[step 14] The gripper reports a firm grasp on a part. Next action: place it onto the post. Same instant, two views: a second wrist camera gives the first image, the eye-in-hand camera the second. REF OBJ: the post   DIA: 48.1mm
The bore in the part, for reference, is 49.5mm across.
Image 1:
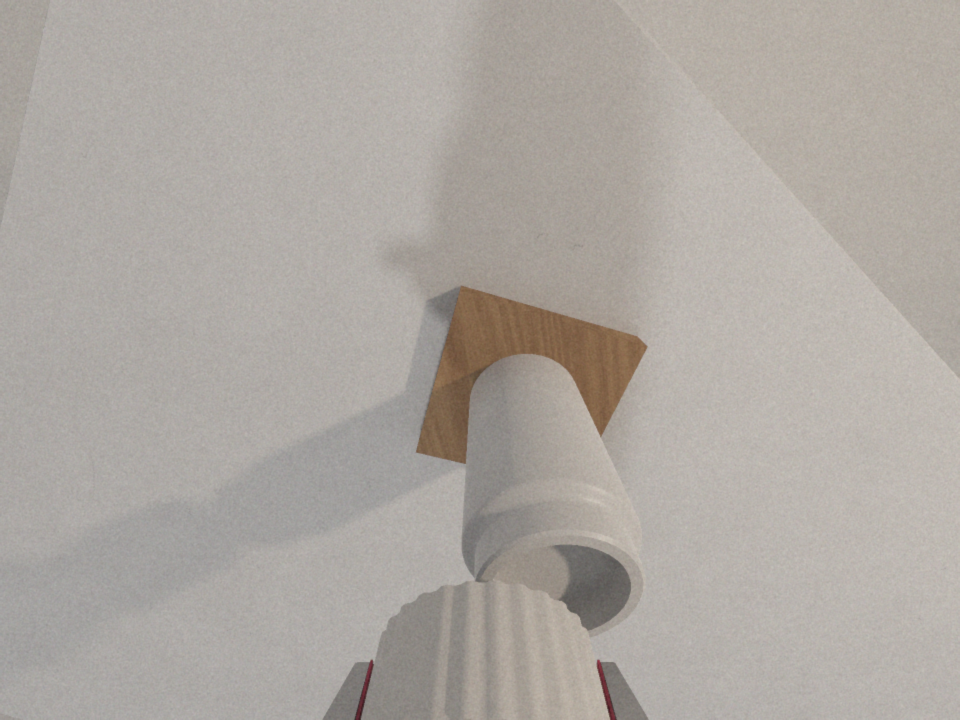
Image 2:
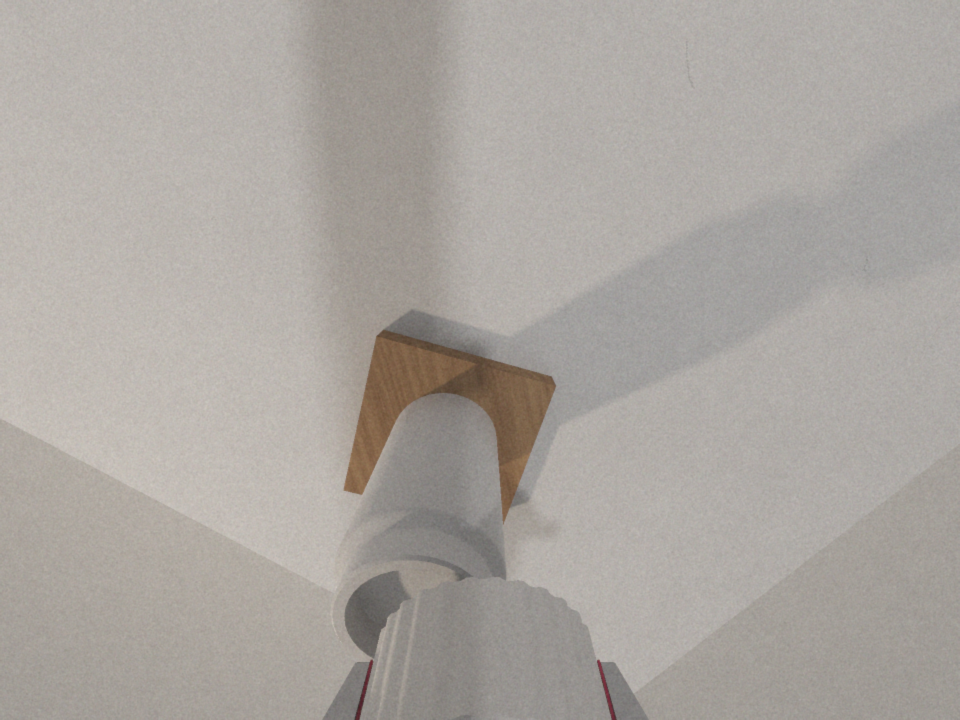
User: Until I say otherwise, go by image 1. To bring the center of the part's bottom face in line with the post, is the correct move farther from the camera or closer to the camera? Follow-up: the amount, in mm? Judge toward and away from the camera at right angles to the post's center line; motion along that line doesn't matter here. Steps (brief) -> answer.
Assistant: Image 1: leading end at (484, 655), post at (559, 593)
Image 2: leading end at (485, 652), post at (412, 622)
Let g be the gap along the axis, d the offset away from image 1's camera, and s the offset to the right in image 1
s ≈ -21.5 mm
In image 1 it looks 11.0 mm out along the axis: 0.84 g + 0.54 d + 0.05 s = 11.0
In image 2 it looks 4.3 mm out along the axis: 0.81 g - 0.57 d + 0.17 s = 4.3
Solving: g = 12.2 mm, d = 3.4 mm
So: closer, 3.4 mm

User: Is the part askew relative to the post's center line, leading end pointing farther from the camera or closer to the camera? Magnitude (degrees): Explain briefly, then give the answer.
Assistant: If it were straight, the part would be seen about 63° from end-on
It's seen about 60° from end-on
Its tail end leans 63 - 60 = 3° closer to the camera, so its leading end points farther from the camera
So: farther, 3°
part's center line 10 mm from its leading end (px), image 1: (485, 703)
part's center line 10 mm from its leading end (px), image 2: (485, 700)
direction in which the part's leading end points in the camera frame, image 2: [0.00, -0.36, 0.93]
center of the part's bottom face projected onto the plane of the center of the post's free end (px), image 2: (484, 607)
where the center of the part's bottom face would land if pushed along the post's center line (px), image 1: (484, 606)

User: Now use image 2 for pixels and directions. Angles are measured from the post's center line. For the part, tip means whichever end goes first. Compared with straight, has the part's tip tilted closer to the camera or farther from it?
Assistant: Closer to the camera.

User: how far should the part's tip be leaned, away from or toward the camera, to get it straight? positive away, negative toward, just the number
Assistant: +3°
